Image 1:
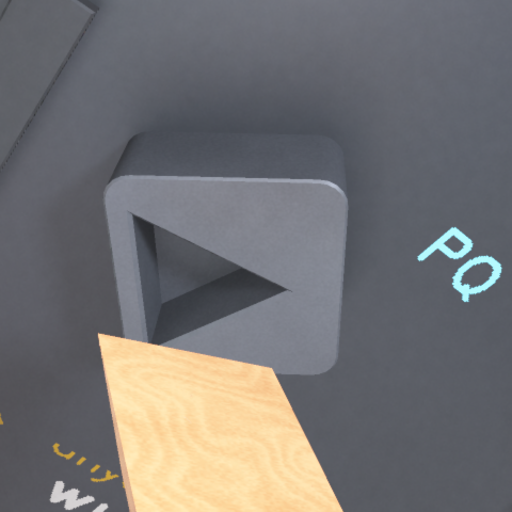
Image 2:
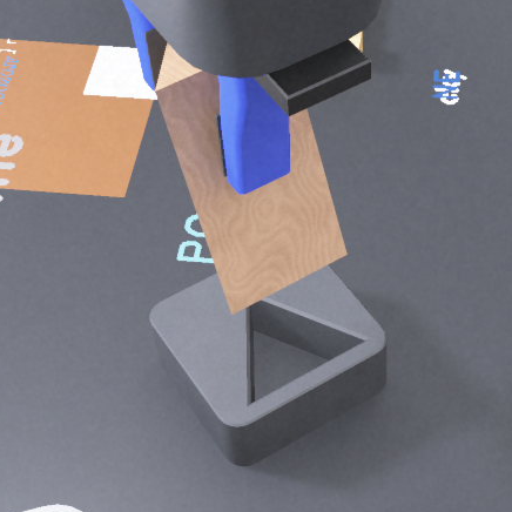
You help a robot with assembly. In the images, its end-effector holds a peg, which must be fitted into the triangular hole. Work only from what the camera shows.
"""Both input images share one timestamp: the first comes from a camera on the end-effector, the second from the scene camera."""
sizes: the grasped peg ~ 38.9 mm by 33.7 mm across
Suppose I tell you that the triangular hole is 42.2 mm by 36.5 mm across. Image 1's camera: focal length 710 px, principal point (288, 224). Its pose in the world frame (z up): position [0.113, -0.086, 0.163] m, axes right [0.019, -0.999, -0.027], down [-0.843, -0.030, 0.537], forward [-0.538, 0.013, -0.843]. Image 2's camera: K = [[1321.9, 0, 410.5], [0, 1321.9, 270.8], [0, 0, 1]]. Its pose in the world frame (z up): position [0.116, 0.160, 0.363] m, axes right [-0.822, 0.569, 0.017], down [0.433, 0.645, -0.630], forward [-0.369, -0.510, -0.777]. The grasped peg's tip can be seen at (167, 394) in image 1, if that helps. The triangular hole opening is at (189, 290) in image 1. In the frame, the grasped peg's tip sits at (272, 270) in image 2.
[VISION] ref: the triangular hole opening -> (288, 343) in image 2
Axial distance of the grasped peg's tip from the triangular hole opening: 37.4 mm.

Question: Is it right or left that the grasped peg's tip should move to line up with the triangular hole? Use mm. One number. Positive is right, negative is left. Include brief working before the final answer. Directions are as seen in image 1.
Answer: Tip at (167, 394), triangular hole at (189, 290)
Gap along the axis ≈ 37.4 mm
Pushed straight in, it lands at (192, 282)
Its miss has a component of 1.8 px right
Scale that way ≈ 4.07 px/mm
Offset = 1.8 / 4.07 = 0.4 mm
Answer: -0.4
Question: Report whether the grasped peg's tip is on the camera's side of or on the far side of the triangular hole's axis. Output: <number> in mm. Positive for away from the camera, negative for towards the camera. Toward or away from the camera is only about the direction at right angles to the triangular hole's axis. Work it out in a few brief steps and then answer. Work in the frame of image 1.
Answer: Image 1: tip at (167, 394), triangular hole at (189, 290)
Image 2: tip at (272, 270), triangular hole at (288, 343)
Let g be the gap along the axis, d the offset away from image 1's camera, and s the offset to the right in image 1
s ≈ 0.4 mm
In image 1 it looks 21.4 mm out along the axis: 0.63 g + 0.78 d = 21.4
In image 2 it looks -2.6 mm across the axis (right is positive): 0.97 d - 0.24 s = -2.6
Solving: g = 37.2 mm, d = -2.6 mm
Answer: -2.6
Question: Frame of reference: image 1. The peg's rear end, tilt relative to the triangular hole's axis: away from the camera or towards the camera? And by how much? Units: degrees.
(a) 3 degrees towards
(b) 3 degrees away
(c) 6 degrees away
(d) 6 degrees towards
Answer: d
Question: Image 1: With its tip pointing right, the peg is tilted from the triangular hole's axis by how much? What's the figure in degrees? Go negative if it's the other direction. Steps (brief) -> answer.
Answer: Tip at (167, 394)
20 mm back along its center line: (190, 471)
If it were straight, that would be at (147, 477)
The difference has a component of 40.3 px right
At about 5.6 px/mm, that's 40.3 / 5.6 = 7.2 mm
Its rear end leans asin(7.2 / 20) = 21° that way, so its tip points left
Answer: -21
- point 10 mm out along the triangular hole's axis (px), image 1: (183, 316)
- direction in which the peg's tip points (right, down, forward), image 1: [-0.35, -0.50, 0.79]
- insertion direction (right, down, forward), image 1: [0.03, -0.54, 0.84]
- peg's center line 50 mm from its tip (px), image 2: (225, 119)
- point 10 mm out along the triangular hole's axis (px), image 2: (286, 324)
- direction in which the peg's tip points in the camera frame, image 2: [0.20, 0.82, 0.53]
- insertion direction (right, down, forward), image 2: [-0.02, 0.63, 0.78]
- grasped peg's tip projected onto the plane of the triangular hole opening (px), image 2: (280, 344)
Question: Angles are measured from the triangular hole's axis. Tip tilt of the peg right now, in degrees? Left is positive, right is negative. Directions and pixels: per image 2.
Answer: -10°
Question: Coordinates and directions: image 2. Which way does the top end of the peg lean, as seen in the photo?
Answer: Left
